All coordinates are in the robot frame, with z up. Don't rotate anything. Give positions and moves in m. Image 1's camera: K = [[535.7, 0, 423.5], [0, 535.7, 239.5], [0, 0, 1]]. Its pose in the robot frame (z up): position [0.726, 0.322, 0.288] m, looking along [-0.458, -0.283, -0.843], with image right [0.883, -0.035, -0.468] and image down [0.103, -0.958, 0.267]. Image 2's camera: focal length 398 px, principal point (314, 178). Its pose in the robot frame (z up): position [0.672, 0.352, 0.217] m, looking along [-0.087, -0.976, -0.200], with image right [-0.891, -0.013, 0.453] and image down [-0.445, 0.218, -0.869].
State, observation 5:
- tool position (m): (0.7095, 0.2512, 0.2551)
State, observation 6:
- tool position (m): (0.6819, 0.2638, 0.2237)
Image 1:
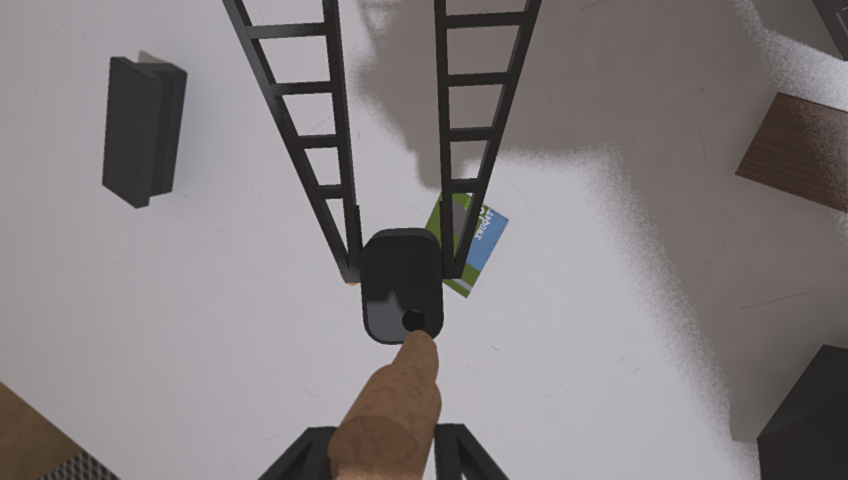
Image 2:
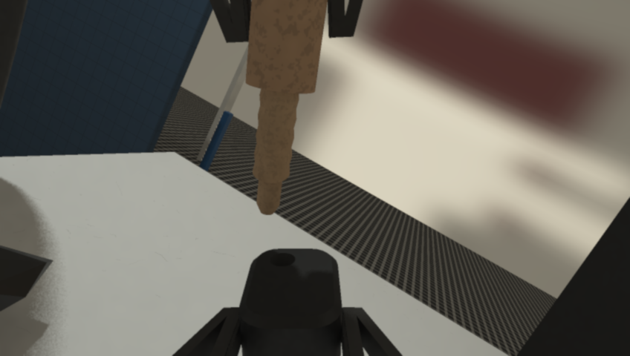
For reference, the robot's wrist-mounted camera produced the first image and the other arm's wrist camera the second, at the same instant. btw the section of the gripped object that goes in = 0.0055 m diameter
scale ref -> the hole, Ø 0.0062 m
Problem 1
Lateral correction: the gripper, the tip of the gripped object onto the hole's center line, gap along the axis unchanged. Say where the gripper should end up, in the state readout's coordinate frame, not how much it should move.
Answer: (0.6785, 0.2662, 0.2251)
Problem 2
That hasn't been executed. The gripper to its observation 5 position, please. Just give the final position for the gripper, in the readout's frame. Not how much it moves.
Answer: (0.7095, 0.2512, 0.2551)
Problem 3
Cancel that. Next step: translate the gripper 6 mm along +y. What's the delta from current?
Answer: (0.0000, 0.0060, 0.0000)
